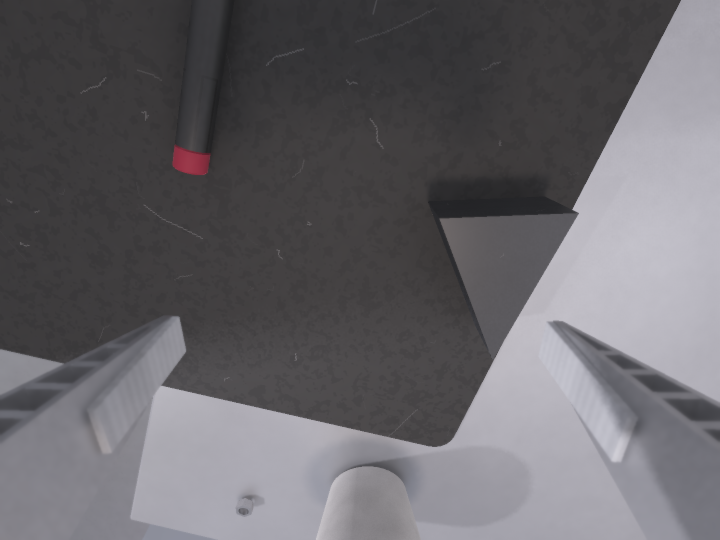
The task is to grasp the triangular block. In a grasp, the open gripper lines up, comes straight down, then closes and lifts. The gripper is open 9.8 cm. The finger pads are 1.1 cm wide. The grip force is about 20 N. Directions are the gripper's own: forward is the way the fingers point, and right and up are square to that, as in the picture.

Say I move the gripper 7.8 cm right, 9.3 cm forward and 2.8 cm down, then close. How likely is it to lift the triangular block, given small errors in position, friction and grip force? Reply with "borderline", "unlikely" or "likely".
borderline
